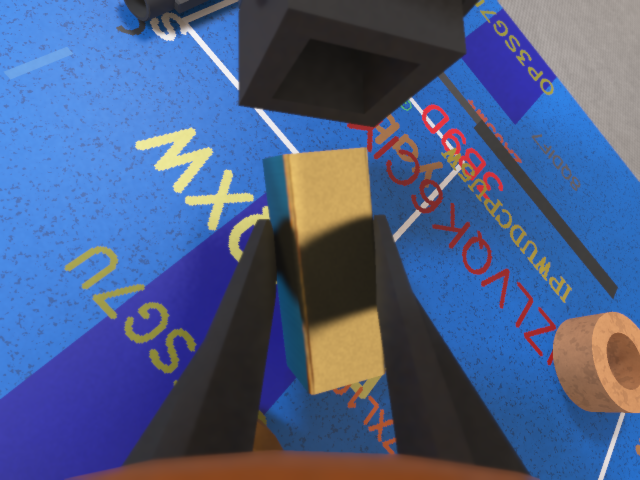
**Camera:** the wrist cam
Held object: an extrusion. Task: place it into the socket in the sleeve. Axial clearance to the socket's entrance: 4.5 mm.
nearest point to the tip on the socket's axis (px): (342, 105)
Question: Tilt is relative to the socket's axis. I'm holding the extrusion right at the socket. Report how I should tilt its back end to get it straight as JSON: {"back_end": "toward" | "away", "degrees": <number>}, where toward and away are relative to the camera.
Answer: {"back_end": "toward", "degrees": 19}
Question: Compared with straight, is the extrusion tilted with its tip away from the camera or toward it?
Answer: It's tilted with its tip toward the camera.
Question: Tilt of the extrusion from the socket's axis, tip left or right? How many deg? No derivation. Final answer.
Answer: left, 4 degrees
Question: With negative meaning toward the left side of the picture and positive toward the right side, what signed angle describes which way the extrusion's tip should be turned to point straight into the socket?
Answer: +4°
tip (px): (312, 153)
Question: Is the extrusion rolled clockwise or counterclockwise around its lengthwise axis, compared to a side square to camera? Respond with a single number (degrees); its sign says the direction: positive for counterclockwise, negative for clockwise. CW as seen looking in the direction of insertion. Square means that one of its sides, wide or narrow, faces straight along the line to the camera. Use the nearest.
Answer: -20
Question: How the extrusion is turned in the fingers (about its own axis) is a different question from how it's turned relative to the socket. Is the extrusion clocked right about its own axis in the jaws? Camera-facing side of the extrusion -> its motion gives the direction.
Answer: yes
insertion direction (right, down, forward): [-0.03, -0.99, 0.16]
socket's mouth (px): (341, 82)
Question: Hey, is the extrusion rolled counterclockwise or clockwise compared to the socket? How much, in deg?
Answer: counterclockwise, 3 degrees
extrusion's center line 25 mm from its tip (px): (322, 257)
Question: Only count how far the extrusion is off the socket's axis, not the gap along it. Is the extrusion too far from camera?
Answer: Yes
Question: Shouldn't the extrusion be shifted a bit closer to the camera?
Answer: Yes
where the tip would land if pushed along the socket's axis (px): (311, 135)
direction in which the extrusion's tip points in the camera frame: [-0.10, -0.98, -0.16]
